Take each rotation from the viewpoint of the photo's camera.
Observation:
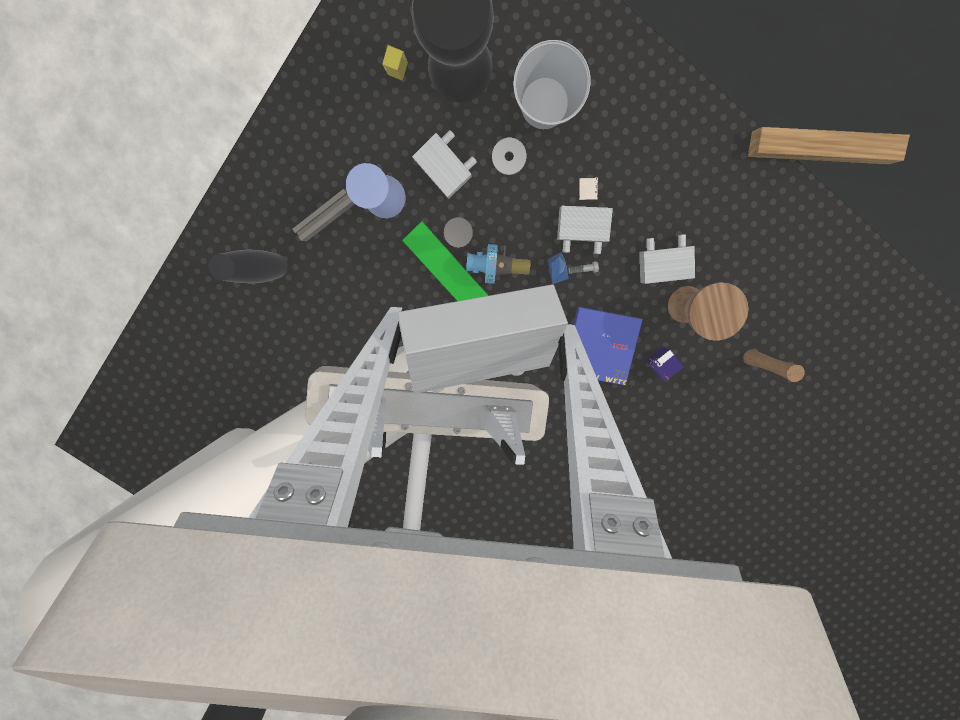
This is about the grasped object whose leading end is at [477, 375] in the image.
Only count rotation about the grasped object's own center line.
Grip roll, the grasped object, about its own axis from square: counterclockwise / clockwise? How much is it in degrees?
Counterclockwise, 19 degrees
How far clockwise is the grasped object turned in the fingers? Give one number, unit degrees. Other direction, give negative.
-19
